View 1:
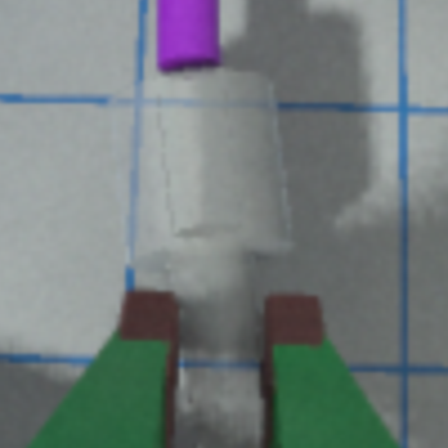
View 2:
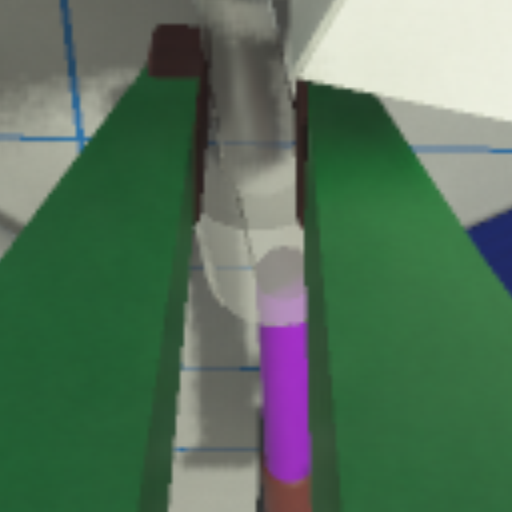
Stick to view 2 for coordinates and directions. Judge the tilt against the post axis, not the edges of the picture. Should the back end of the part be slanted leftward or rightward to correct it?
It should be slanted rightward.
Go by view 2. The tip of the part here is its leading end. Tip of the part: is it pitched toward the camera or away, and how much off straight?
Toward, 6.4°
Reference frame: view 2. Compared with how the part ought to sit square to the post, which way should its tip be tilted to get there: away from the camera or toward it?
Away from the camera
